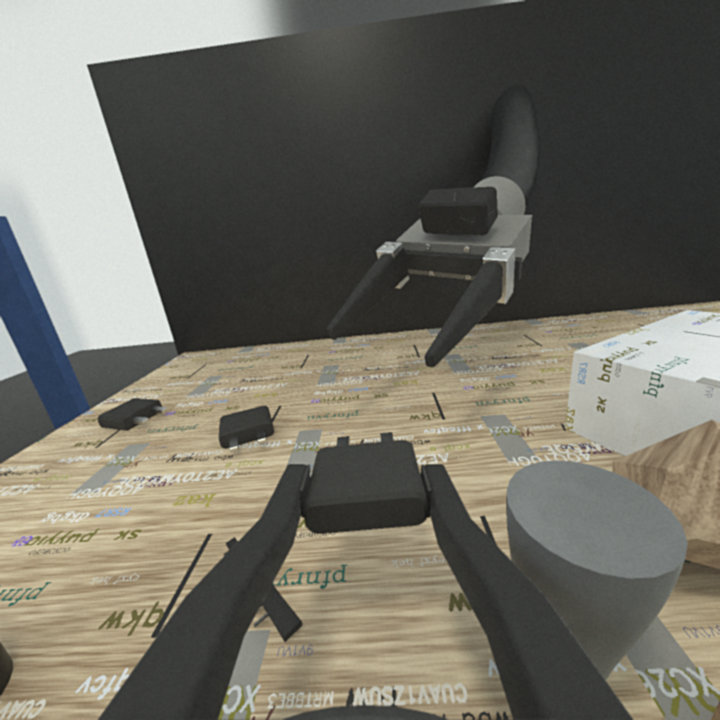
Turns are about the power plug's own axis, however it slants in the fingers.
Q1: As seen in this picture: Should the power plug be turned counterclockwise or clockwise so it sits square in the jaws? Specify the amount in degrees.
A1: Clockwise, 6.0°
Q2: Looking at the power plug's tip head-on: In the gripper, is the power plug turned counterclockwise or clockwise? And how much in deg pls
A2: Clockwise, 6.0°
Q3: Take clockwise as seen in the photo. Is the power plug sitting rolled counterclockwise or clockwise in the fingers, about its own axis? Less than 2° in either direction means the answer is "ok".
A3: Counterclockwise
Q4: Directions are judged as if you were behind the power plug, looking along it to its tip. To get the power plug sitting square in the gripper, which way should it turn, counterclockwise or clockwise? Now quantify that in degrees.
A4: Clockwise, 6.0°
